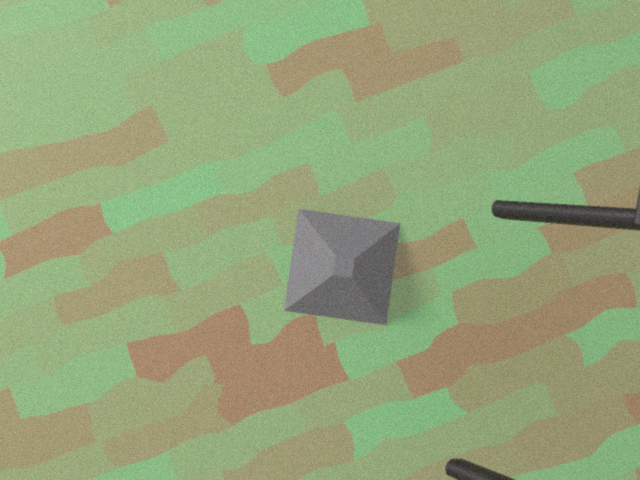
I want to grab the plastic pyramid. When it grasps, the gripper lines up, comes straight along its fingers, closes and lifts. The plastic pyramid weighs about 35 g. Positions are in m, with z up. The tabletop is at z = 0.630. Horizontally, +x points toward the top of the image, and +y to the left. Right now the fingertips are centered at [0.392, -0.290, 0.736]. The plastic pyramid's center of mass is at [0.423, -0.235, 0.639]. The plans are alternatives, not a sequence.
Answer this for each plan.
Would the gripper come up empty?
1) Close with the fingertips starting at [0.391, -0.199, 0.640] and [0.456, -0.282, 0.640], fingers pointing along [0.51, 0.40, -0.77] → Yes.
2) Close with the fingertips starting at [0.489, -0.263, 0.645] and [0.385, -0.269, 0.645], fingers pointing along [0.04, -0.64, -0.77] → Yes.
